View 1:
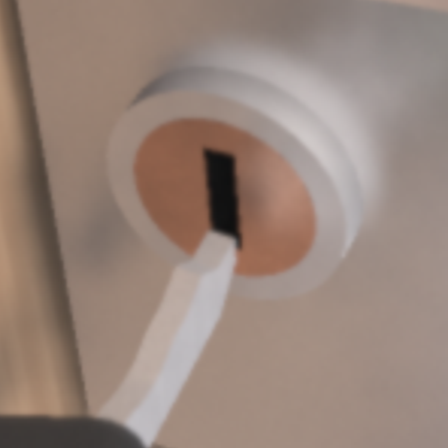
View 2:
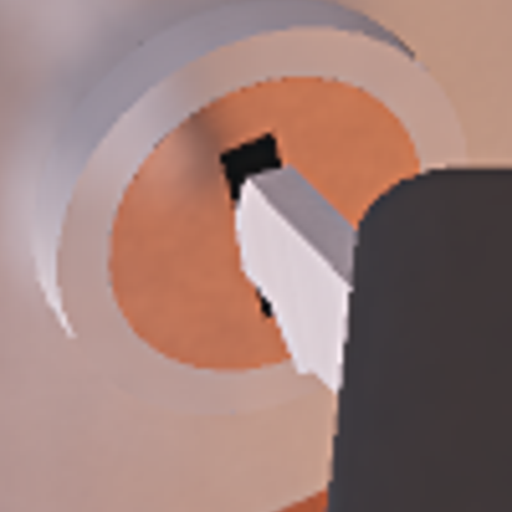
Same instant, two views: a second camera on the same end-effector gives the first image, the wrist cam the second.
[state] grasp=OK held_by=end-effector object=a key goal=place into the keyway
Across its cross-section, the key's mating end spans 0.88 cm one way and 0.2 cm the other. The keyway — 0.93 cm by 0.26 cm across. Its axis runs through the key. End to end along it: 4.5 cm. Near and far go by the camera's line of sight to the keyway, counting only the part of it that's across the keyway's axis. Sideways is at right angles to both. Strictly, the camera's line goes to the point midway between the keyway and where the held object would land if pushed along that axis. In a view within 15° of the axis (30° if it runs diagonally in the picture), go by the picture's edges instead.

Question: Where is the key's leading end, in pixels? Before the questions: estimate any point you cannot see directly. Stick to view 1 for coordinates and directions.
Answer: (222, 246)
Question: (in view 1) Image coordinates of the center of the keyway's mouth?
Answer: (223, 199)
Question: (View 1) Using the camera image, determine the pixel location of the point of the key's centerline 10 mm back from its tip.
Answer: (164, 350)
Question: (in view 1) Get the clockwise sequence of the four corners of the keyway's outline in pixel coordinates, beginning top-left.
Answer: (202, 146), (235, 153), (243, 250), (211, 242)
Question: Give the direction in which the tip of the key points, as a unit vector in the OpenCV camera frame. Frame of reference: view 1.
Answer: [0.46, -0.77, 0.45]
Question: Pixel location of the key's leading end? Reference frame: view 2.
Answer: (261, 238)
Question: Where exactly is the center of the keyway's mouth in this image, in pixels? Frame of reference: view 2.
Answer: (268, 226)
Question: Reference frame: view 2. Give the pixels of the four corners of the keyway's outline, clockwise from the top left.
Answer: (218, 153), (272, 130), (316, 295), (264, 319)
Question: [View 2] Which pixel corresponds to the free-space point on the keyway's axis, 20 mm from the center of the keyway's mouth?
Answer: (464, 477)
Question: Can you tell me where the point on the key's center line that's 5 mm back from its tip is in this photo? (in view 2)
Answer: (303, 282)
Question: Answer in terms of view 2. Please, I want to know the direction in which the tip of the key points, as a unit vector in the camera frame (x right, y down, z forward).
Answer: [-0.43, -0.32, 0.84]
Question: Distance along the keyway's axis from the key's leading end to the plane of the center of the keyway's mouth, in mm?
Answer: 2.9 mm
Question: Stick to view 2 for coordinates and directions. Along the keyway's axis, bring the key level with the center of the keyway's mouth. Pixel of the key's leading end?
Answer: (235, 204)
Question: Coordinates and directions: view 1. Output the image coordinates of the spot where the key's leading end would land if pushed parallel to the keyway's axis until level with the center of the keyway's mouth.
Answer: (238, 221)
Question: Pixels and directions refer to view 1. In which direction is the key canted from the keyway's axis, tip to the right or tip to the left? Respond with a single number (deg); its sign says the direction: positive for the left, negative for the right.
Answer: 4
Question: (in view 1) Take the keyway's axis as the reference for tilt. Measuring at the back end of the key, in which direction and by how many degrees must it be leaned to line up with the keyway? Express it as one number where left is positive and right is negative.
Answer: +4°
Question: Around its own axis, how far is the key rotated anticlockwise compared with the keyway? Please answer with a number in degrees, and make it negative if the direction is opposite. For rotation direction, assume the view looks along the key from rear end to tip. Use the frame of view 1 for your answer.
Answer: -6
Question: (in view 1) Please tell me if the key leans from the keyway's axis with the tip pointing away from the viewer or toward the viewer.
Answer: toward
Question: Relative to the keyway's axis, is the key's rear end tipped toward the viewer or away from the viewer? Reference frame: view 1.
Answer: away
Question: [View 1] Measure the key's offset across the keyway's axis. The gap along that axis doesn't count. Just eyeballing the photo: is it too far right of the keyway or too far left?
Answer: It's too far right.
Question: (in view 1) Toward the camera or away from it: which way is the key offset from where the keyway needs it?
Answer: Away
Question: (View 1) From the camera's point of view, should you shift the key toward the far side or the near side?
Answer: The near side
